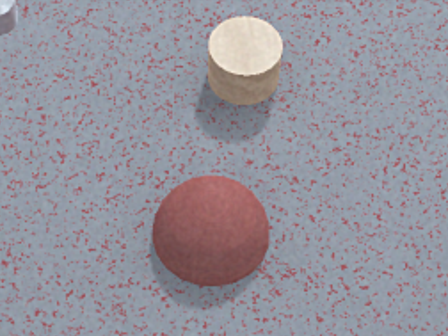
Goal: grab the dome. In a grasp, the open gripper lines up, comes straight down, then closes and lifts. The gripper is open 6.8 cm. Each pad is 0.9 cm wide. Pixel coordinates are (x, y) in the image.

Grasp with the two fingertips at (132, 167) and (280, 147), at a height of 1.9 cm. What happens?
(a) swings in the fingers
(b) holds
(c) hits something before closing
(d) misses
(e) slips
d
